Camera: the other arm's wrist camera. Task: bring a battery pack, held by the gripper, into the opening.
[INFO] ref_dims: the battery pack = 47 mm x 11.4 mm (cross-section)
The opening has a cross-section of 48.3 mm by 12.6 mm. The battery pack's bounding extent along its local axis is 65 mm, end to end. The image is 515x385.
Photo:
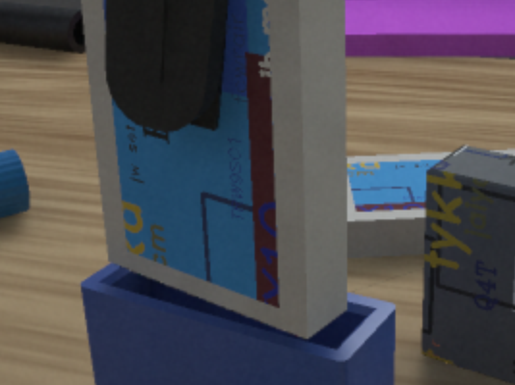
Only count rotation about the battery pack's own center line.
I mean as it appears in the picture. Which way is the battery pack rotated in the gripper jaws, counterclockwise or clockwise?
Clockwise
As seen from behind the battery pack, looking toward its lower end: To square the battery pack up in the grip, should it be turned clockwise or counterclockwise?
Counterclockwise
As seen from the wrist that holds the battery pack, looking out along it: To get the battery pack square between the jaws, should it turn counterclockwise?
Yes
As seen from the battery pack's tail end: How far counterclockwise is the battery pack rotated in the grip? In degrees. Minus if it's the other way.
-15.5
